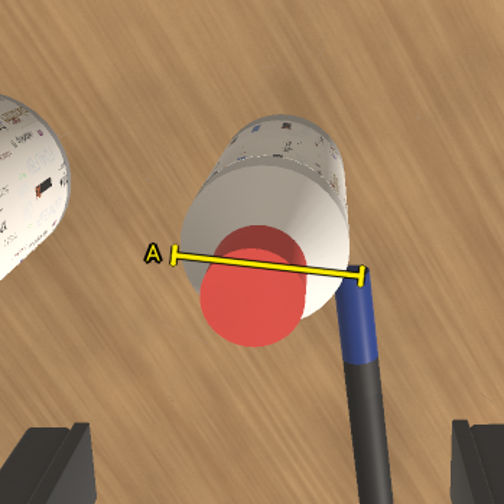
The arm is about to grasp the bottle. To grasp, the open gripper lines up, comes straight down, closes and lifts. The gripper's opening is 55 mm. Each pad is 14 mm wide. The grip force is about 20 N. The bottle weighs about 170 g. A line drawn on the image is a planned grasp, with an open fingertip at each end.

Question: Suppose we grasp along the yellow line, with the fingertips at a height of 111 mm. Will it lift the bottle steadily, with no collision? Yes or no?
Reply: Yes
